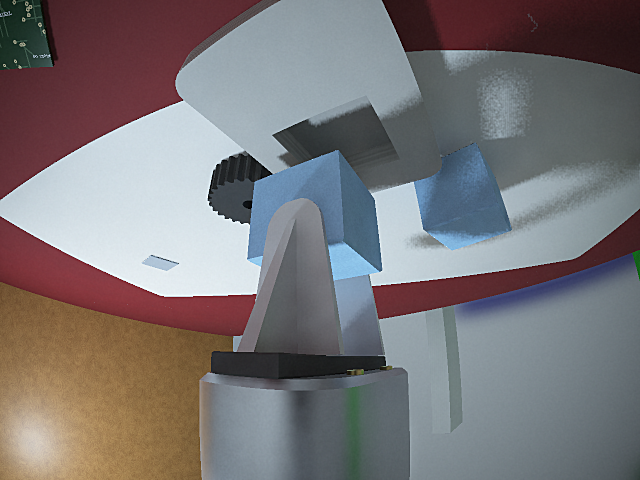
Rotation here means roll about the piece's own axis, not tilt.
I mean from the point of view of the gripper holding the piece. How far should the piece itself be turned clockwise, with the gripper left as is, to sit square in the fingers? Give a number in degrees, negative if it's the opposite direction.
2

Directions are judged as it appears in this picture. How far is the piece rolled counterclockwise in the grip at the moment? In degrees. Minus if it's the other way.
2

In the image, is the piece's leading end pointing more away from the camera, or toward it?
Away

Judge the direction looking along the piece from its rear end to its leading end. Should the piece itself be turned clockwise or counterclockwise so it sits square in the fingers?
Clockwise
